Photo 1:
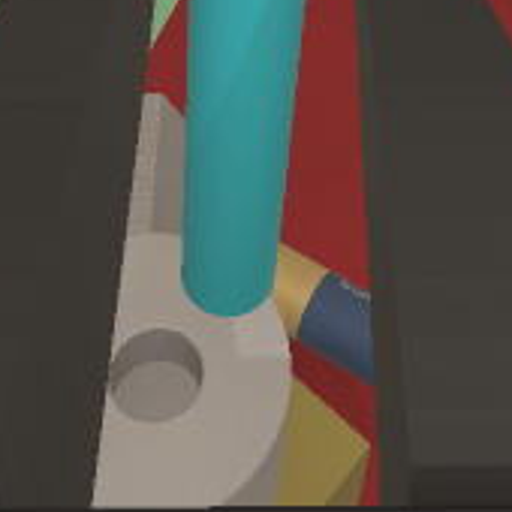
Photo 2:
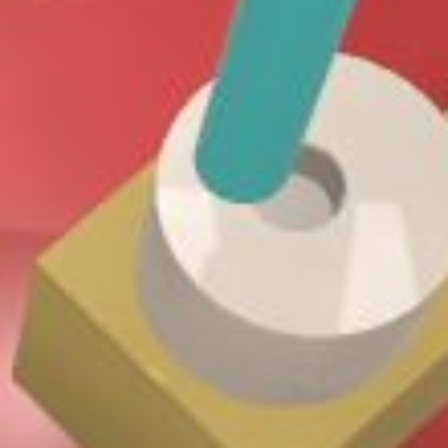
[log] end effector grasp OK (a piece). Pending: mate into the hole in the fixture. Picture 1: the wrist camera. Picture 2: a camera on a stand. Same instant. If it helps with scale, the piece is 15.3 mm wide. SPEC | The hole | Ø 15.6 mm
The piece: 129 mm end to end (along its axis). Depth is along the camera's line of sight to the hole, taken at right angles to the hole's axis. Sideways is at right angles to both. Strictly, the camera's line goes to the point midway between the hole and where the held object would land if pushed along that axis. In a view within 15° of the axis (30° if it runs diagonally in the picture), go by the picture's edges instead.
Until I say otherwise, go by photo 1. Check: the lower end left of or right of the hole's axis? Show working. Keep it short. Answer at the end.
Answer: Lower end at (228, 272), hole at (156, 371)
Gap along the axis ≈ 19.3 mm
Pushed straight in, it lands at (225, 337)
Its miss has a component of 69.0 px right
Scale that way ≈ 5.91 px/mm
Offset = 69.0 / 5.91 = 11.7 mm
Answer: Right
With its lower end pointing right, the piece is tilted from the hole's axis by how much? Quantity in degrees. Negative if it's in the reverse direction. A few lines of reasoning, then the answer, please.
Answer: Lower end at (228, 272)
50 mm back along its center line: (243, 53)
If it were straight, that would be at (237, 58)
The difference has a component of 5.8 px right
At about 7.34 px/mm, that's 5.8 / 7.34 = 0.8 mm
Its back end leans asin(0.8 / 50) = 1° that way, so its lower end points left
Answer: -1
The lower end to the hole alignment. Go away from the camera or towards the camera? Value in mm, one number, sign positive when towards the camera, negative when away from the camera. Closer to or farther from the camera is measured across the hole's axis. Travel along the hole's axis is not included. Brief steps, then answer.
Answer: Photo 1: lower end at (228, 272), hole at (156, 371)
Photo 2: lower end at (243, 158), hole at (297, 185)
Let g be the gap along the axis, d the offset away from photo 1's camera, and s the offset to the right in photo 1
s ≈ 11.7 mm
In photo 1 it looks 13.2 mm out along the axis: 0.47 g + 0.88 d - 0.05 s = 13.2
In photo 2 it looks 1.1 mm out along the axis: 0.46 g - 0.84 d - 0.29 s = 1.1
Solving: g = 19.4 mm, d = 5.3 mm
Answer: +5.3
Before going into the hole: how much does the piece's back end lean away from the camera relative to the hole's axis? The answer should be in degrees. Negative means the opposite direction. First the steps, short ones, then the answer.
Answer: If it were straight, the piece would be seen about 32° from end-on
It's seen about 34° from end-on
Its back end leans 34 - 32 = 2° away from the camera, so its lower end points towards the camera
Answer: +2
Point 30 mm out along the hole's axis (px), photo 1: (153, 266)
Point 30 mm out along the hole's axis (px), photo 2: (332, 97)
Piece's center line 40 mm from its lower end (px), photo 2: (284, 34)
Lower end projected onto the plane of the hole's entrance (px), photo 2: (224, 212)
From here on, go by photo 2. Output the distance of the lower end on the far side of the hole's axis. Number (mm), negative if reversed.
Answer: -8.7
